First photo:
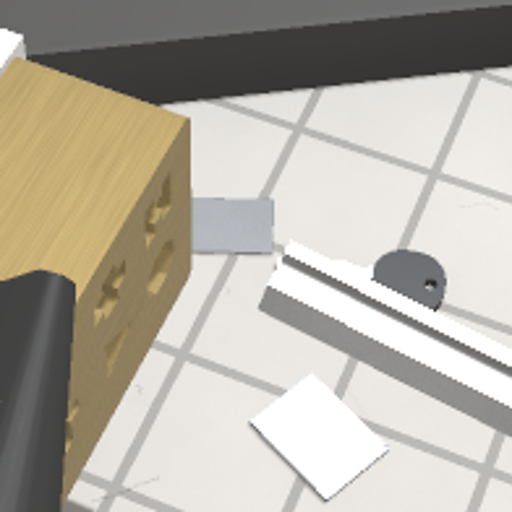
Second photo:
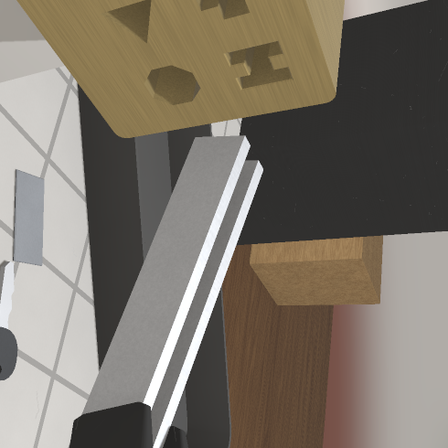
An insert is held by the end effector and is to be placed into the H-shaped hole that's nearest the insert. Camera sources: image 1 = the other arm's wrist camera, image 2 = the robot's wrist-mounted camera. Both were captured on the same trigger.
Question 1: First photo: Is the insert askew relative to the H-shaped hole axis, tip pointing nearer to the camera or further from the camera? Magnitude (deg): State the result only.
8.6° nearer
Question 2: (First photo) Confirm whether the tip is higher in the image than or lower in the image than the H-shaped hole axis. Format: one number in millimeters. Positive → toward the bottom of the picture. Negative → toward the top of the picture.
4.2
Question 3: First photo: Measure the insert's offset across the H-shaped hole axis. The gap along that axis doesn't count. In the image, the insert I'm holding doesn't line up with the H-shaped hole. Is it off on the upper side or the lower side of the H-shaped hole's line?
lower
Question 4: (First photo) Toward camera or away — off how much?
0.6 mm toward the camera.
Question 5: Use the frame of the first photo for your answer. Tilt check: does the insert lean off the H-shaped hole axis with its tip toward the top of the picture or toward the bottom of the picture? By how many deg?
6.0° up
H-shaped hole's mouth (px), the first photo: [158, 209]
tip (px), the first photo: [273, 275]
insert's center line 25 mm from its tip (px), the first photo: [389, 332]
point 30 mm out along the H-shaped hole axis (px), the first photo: [296, 261]
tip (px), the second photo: [229, 153]
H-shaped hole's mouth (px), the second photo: [258, 67]
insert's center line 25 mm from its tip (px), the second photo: [189, 257]
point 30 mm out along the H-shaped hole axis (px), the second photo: [241, 175]
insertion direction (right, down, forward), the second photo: [0.23, -0.88, 0.41]
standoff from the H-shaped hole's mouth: 26.9 mm
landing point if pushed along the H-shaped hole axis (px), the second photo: [246, 56]
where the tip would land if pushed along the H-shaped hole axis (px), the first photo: [150, 228]
